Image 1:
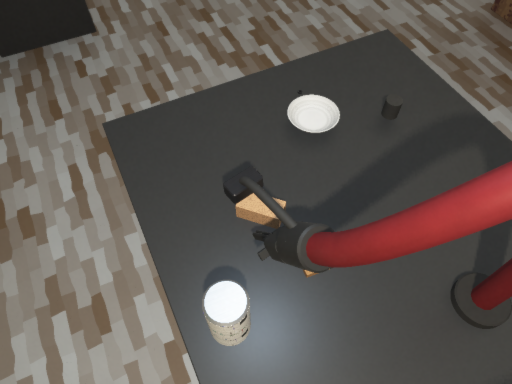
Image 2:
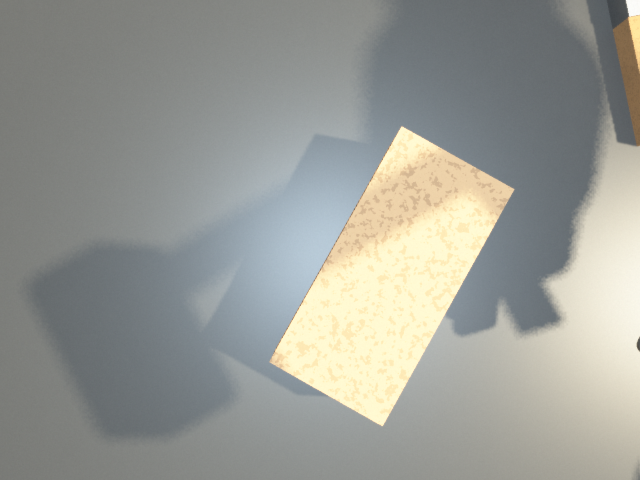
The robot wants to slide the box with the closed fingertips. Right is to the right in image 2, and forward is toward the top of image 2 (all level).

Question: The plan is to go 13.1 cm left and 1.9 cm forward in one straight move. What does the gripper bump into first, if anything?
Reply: Nothing
